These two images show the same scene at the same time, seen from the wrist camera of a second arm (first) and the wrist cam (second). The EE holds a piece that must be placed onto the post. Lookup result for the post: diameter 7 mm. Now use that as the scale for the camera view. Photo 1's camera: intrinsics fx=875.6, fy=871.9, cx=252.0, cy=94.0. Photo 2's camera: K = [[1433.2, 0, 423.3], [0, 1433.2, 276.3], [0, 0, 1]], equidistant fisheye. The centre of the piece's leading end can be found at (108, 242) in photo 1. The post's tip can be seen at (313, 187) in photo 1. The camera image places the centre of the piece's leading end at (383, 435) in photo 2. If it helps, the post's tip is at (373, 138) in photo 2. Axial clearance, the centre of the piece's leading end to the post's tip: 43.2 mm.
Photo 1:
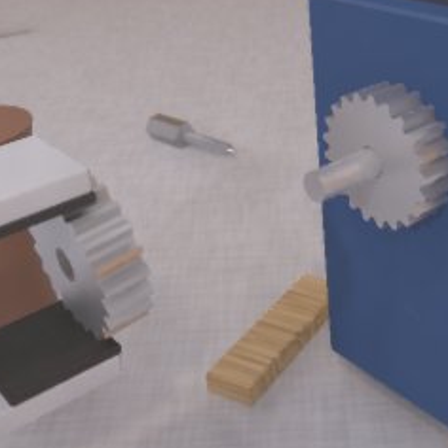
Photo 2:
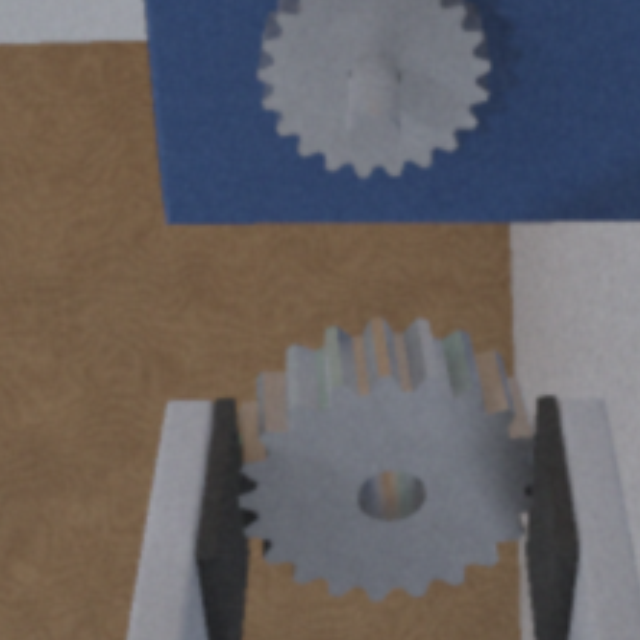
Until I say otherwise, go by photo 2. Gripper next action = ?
Tilt the piece's back end 5 degrees to the left, pivoting on its leading end. Shift the piece 0.1 cm to the left and 1.4 cm nearer to the camera. Then guide it straight on.
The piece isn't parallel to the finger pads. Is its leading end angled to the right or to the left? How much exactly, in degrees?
Left, 5 degrees
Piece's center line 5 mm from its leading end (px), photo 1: (87, 253)
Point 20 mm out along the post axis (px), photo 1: (240, 220)
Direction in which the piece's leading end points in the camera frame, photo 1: [0.78, -0.36, 0.51]
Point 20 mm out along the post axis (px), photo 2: (372, 219)
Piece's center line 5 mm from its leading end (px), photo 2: (387, 465)
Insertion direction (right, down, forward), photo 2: [-0.03, -0.57, 0.82]
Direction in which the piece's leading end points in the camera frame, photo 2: [-0.11, -0.57, 0.82]
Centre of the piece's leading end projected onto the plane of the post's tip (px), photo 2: (382, 227)
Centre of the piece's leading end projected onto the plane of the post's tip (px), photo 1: (273, 173)
